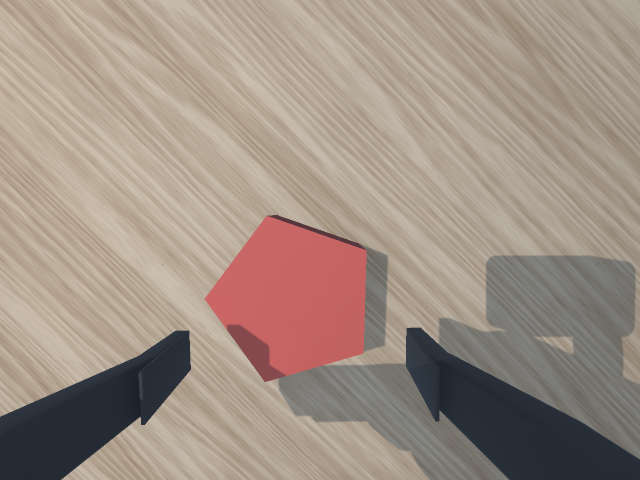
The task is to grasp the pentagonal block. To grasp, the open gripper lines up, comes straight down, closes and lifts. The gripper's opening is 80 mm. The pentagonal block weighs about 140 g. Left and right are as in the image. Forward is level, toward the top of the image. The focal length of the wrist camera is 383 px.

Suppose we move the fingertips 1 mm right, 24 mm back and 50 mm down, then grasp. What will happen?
It slips out as the fingers close.

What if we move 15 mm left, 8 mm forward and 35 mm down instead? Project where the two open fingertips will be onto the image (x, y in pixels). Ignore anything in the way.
[183, 306] and [356, 304]

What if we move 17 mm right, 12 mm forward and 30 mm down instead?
[250, 299] and [429, 297]

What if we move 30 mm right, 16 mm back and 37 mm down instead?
[281, 355] and [452, 353]

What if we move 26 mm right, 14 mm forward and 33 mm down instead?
[271, 293] and [448, 291]

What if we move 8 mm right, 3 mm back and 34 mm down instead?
[232, 330] and [406, 328]

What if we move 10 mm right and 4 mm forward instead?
[217, 339] and [433, 337]

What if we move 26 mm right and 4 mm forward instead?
[260, 339] and [477, 337]

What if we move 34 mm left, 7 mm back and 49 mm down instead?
[155, 329] and [315, 327]
